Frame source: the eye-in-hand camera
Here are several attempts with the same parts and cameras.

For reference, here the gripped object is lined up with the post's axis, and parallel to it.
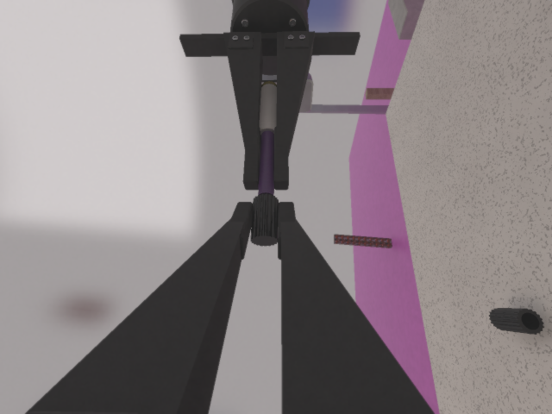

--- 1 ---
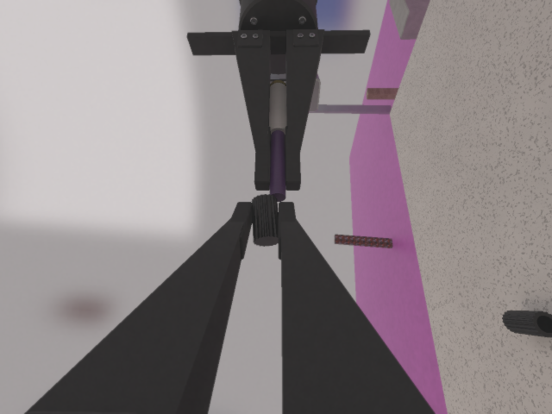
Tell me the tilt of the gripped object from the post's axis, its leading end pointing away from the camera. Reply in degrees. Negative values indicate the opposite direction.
-2
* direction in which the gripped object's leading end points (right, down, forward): [-0.08, -0.88, 0.48]

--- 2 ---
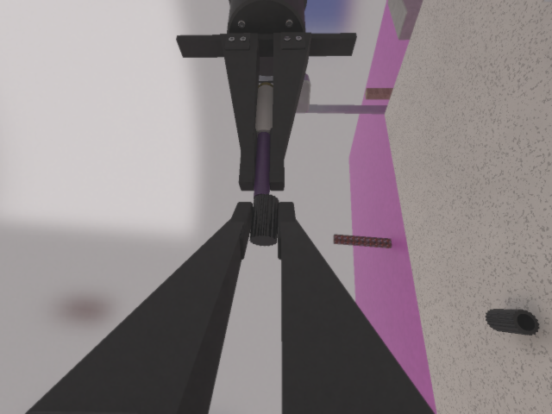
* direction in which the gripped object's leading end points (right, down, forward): [0.04, -0.86, 0.50]

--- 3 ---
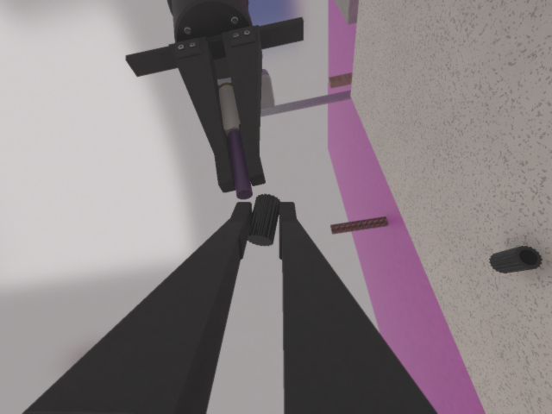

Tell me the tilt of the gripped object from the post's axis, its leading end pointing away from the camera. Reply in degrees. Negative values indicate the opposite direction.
-1
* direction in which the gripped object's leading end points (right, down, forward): [0.17, -0.86, 0.49]
